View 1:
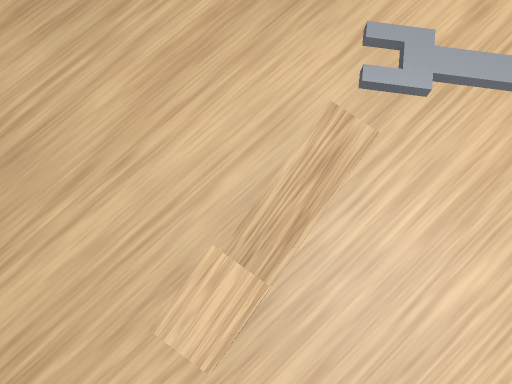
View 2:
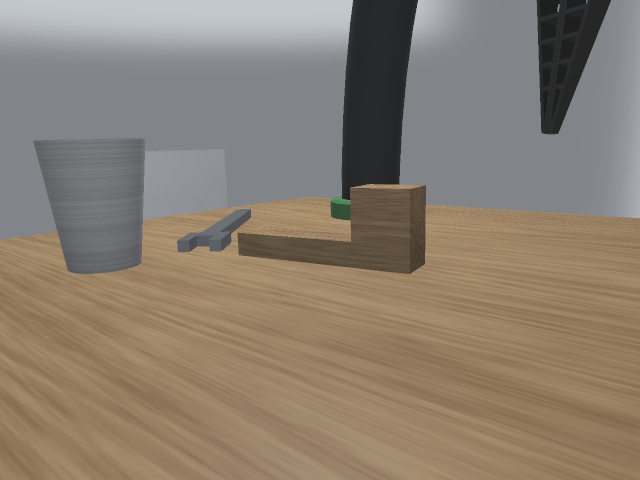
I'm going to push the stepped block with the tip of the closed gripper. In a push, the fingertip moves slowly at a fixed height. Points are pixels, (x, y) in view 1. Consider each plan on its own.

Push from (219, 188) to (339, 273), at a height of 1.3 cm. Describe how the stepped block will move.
It slides, and turns clockwise by about 50° (seen from above).

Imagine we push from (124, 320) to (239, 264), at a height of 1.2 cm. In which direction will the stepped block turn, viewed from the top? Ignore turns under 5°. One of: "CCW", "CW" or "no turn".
CCW

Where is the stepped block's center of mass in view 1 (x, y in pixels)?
(253, 256)

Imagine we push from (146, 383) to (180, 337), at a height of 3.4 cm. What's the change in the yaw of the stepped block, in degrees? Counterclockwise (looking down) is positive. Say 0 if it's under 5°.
0

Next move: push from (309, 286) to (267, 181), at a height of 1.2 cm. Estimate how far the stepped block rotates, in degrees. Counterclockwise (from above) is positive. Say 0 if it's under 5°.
29

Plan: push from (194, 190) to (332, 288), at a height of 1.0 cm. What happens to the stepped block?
It slides, and turns clockwise by about 55° (seen from above).

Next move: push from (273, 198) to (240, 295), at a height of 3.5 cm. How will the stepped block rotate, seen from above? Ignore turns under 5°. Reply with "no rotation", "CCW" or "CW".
no rotation

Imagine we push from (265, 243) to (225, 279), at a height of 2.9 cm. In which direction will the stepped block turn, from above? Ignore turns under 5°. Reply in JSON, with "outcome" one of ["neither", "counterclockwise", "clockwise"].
{"outcome": "neither"}
